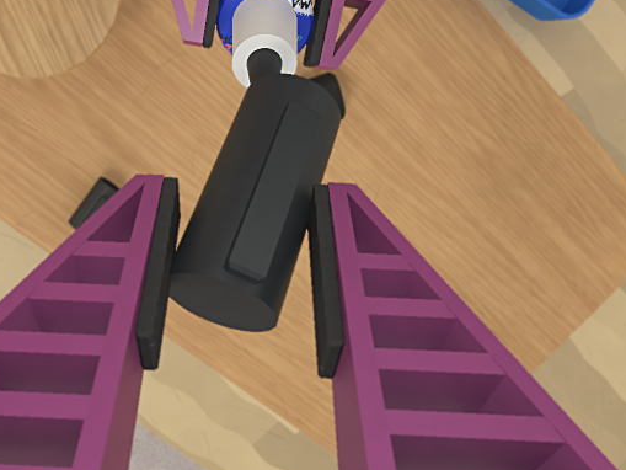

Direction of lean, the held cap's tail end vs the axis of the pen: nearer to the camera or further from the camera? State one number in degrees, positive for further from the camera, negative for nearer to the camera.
+12
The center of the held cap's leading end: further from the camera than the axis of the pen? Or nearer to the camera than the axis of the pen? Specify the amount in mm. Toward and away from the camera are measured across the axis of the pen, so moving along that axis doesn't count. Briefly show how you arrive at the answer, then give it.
Leading end at [292, 110], pen at [264, 96]
Gap along the axis ≈ 5.3 mm
Pushed straight on, it lands at [291, 91]
Its miss has a component of 3.9 px nearer to the camera
Scale that way ≈ 5.34 px/mm
Offset = 3.9 / 5.34 = 0.7 mm
So: Nearer, 0.7 mm
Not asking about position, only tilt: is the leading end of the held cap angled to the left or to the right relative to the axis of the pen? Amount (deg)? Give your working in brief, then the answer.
Leading end at [292, 110]
30 mm back along its center line: [228, 278]
If it were straight, that would be at [300, 258]
The difference has a component of 73.5 px to the left
At about 8.15 px/mm, that's 73.5 / 8.15 = 9.0 mm
Its tail end leans asin(9.0 / 30) = 17° that way, so its leading end points to the right
So: Right, 17 degrees
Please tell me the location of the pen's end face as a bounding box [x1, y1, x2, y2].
[252, 86, 275, 105]
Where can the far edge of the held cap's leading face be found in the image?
[295, 142]
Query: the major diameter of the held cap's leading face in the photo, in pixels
99 px
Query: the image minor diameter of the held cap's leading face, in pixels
67 px
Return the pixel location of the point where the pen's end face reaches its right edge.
[275, 95]
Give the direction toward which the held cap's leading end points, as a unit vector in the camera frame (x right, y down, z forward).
[0.32, -0.82, 0.48]
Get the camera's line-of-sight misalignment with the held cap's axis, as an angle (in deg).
49 degrees
